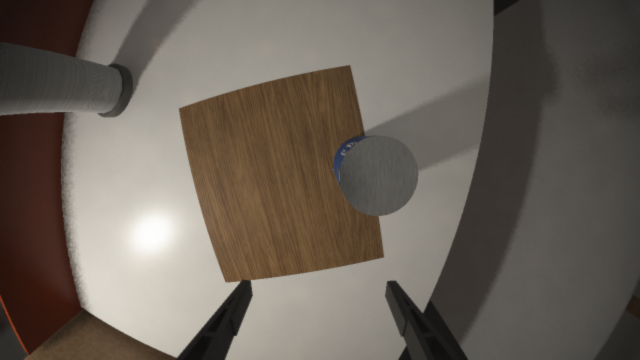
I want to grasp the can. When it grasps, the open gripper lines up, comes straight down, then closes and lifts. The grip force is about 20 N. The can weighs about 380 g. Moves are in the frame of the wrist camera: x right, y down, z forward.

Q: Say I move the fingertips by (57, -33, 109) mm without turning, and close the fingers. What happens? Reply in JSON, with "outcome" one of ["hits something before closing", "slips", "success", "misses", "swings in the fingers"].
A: {"outcome": "slips"}
